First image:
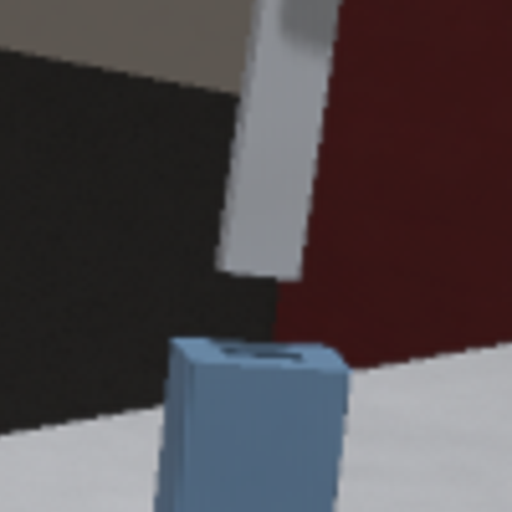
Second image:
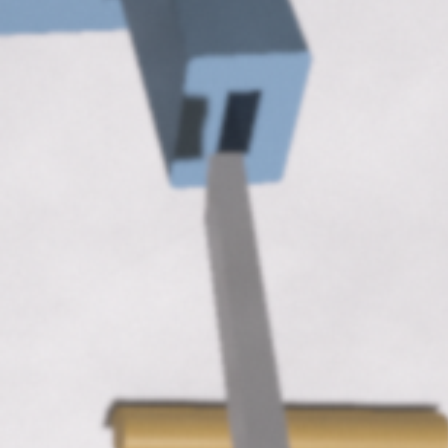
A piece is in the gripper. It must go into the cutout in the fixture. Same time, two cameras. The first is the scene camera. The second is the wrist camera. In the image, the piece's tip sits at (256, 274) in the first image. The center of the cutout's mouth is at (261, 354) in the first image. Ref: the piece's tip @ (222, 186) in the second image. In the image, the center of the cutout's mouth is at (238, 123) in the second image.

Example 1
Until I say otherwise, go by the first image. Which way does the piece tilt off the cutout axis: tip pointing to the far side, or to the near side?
Near side

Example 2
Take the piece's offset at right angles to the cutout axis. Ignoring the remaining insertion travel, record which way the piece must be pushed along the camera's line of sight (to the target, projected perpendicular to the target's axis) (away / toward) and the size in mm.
Toward, 3.1 mm

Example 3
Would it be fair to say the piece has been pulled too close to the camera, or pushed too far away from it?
pushed

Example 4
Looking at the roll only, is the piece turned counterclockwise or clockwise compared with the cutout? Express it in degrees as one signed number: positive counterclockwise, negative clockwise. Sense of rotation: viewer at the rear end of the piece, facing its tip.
+4.2

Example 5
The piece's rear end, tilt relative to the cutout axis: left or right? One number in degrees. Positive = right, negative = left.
+1.8

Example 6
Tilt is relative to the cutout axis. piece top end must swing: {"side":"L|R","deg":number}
{"side":"L","deg":1.8}

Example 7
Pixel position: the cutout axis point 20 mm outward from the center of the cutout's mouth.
(281, 180)

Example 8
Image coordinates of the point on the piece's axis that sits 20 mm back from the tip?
(282, 99)

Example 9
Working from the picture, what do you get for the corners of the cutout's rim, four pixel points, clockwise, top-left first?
(218, 348), (297, 353), (304, 360), (224, 355)

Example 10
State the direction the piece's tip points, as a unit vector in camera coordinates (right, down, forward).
[-0.12, 0.99, 0.10]

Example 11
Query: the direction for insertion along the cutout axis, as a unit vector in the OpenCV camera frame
[-0.05, 0.97, 0.22]

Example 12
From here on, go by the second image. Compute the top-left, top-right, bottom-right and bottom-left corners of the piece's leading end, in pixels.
(208, 154), (243, 153), (236, 218), (203, 218)

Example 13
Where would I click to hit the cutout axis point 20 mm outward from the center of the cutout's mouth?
(282, 261)

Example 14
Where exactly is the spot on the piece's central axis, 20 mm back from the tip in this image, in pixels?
(242, 326)

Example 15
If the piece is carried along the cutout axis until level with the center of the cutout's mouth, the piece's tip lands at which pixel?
(206, 131)

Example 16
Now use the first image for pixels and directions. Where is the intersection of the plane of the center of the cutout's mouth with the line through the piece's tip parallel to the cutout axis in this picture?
(248, 347)
